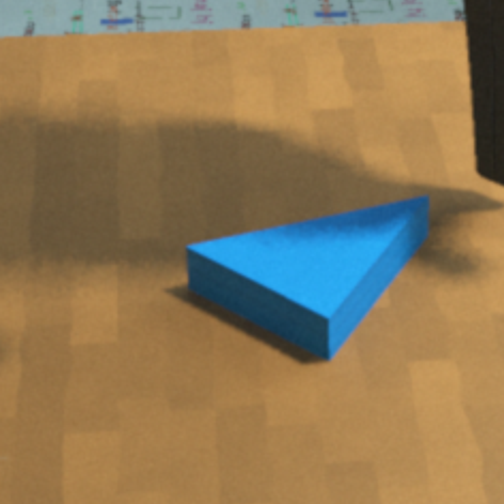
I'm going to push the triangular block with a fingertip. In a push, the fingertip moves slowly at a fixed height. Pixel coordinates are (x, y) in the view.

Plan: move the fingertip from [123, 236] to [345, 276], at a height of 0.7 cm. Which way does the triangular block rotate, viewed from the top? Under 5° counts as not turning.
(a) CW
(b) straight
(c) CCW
c
